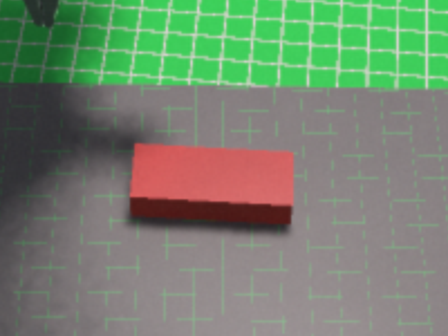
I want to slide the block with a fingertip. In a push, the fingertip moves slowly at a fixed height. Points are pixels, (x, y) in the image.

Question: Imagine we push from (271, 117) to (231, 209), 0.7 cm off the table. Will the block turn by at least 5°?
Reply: Yes
